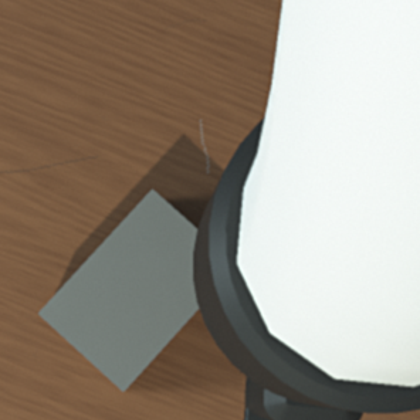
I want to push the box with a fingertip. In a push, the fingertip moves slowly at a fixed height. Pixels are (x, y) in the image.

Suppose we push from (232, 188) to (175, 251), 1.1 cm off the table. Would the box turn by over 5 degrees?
No
